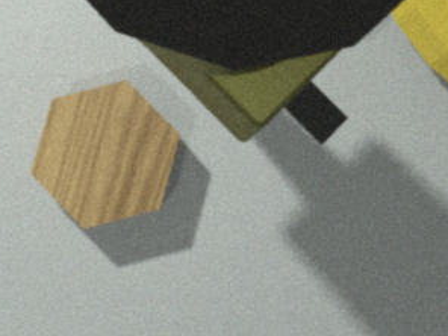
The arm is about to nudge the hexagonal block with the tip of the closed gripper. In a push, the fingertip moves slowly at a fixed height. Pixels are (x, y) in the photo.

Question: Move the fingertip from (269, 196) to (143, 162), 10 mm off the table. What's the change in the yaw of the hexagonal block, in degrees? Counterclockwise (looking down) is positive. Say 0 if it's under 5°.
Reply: 0
